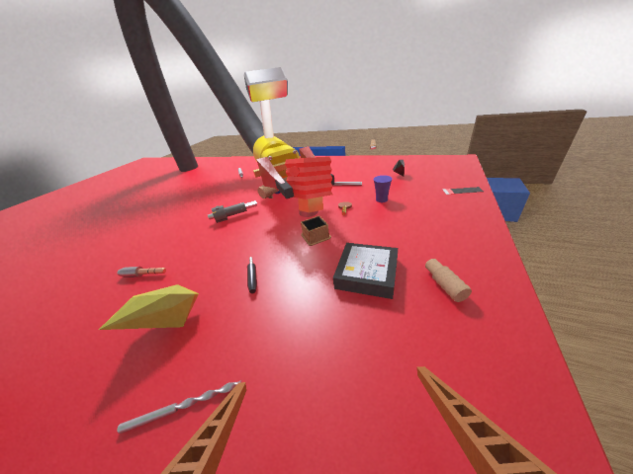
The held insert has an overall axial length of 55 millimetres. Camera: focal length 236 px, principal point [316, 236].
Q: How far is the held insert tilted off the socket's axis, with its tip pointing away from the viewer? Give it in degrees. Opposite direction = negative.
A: -18

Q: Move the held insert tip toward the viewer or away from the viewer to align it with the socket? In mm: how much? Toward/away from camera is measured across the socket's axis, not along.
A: 2 mm toward

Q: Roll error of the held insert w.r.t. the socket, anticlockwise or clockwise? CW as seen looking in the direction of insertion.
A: anticlockwise

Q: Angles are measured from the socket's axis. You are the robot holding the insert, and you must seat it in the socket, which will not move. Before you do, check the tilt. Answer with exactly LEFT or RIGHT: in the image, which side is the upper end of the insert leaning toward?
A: RIGHT

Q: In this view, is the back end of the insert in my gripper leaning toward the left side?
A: No
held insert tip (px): [311, 210]
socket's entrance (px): [313, 223]
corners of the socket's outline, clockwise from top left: [302, 222], [318, 216], [326, 224], [309, 230]
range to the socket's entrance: 26.9 cm
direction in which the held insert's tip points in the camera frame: [0.06, 0.95, 0.31]
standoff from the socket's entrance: 16 mm
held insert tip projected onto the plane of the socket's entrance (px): [313, 222]
